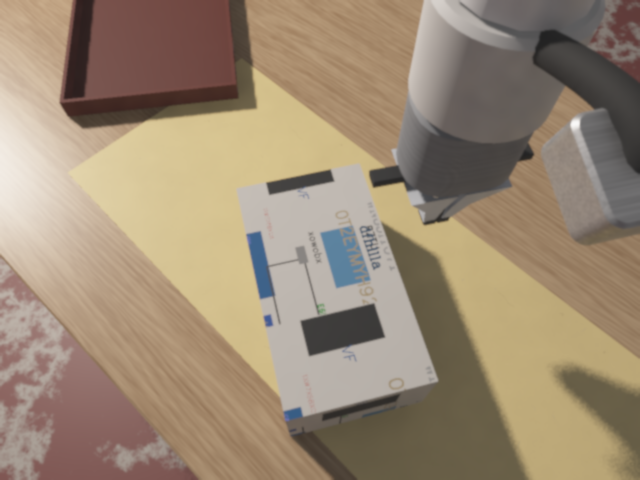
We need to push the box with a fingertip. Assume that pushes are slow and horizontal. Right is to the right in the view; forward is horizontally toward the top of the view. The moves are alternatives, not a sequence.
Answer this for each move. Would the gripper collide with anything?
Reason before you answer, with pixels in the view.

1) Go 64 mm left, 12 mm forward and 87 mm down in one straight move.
Path of the gripper's tip: (433, 215) to (336, 257)
Height above the table: 95 mm to 8 mm
After 40 mm, a finger hits the box at (379, 228).
Answer: Yes.

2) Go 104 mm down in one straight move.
Path of the gripper's tip: (433, 215) to (410, 278)
Height above the table: 95 mm to -9 mm
After 81 mm, a finger hits the box at (396, 267).
Answer: Yes.

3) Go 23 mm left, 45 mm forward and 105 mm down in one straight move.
Path of the gripper's tip: (433, 215) to (380, 234)
Height above the table: 95 mm to -10 mm
After 76 mm, a finger hits the box at (381, 226).
Answer: Yes.
